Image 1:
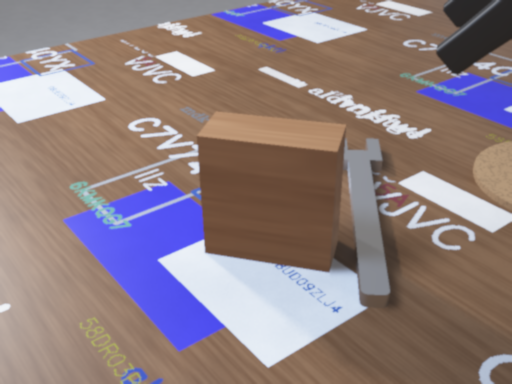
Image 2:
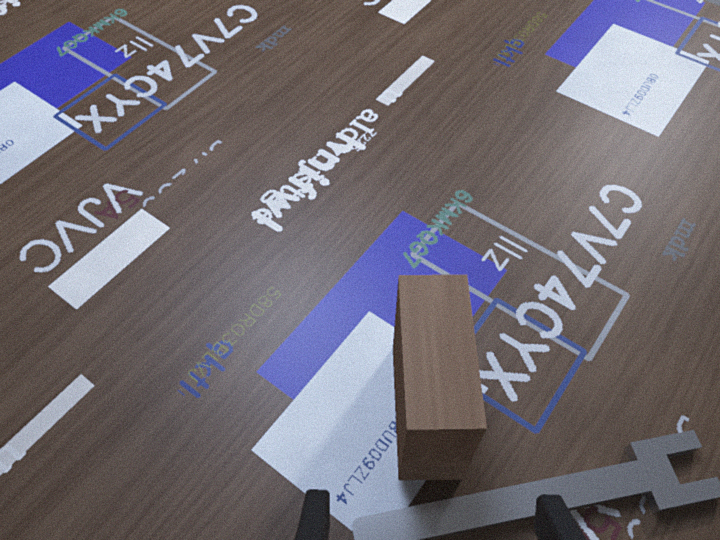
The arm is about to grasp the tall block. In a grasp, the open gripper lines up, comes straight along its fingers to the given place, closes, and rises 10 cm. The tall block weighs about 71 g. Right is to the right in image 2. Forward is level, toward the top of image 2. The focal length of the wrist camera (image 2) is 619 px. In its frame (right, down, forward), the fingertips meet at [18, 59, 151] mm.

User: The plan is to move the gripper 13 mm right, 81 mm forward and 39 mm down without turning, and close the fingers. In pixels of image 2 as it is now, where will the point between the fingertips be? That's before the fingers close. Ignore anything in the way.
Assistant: [443, 304]

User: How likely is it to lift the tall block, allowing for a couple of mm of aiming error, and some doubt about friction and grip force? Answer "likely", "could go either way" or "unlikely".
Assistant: unlikely
